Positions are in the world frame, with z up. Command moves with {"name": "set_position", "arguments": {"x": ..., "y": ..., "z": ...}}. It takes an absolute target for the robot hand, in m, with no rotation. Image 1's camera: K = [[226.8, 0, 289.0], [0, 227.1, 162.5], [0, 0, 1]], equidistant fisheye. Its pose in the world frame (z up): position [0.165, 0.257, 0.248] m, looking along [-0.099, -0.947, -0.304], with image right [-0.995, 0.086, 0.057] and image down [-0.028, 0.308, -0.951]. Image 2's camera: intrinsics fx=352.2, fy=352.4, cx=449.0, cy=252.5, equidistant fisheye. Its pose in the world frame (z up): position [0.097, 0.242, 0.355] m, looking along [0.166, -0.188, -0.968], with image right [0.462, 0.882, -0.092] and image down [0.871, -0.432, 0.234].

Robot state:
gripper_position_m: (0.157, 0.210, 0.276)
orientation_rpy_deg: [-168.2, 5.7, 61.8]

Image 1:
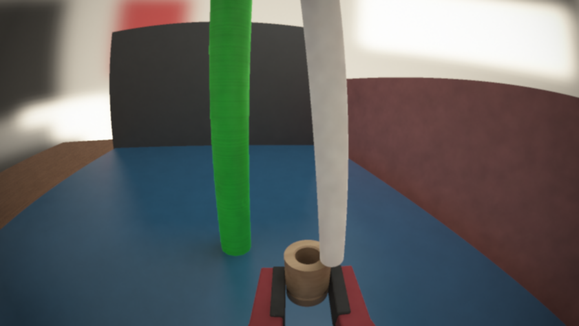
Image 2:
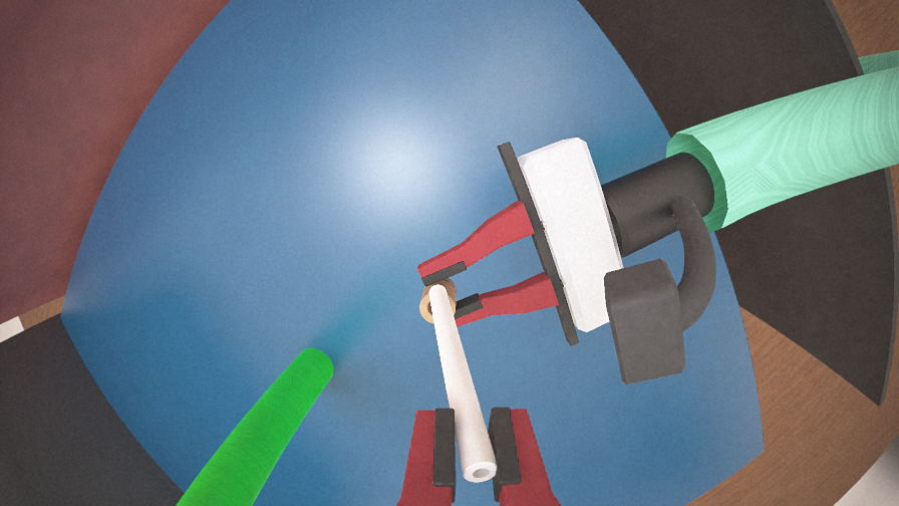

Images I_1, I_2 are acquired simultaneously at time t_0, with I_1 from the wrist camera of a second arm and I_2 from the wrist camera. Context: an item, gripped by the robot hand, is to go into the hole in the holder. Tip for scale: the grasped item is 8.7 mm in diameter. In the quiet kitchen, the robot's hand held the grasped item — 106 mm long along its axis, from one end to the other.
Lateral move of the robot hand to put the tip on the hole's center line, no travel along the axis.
{"name": "set_position", "arguments": {"x": 0.165, "y": 0.205, "z": 0.275}}
